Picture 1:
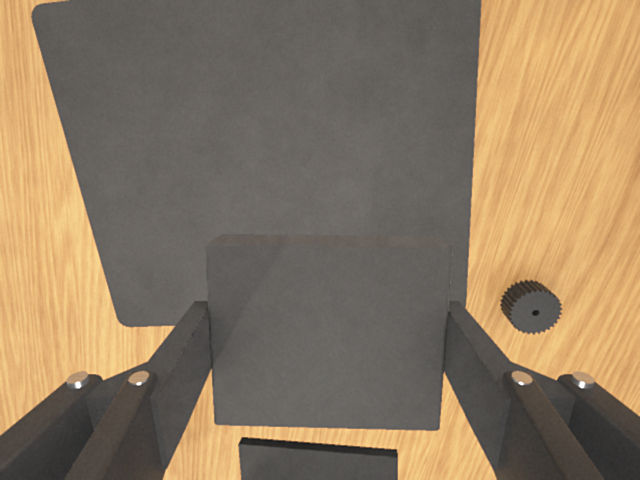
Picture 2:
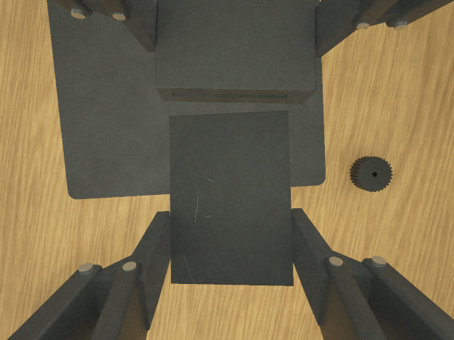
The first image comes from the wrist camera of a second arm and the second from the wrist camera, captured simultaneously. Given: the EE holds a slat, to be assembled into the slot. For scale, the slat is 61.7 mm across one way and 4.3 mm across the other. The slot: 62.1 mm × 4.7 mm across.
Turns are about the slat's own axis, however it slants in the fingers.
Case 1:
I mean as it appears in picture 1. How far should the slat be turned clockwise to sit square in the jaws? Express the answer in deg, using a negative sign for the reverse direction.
-7

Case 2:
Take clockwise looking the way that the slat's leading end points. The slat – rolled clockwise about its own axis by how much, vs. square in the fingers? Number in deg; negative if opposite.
-7
